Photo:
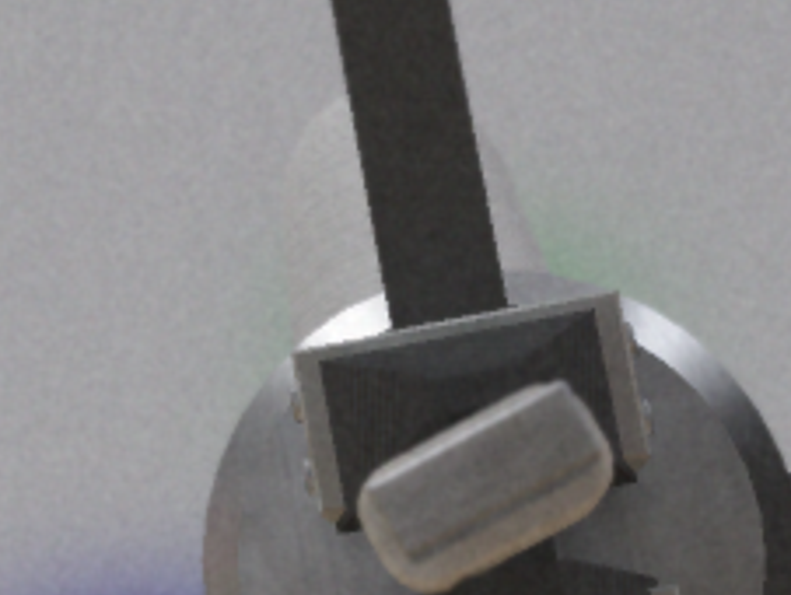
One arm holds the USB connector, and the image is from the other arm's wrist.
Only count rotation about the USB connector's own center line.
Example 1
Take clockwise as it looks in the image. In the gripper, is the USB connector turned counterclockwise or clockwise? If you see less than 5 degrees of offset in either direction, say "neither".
counterclockwise
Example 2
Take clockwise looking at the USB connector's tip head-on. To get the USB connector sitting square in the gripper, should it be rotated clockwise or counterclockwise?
clockwise
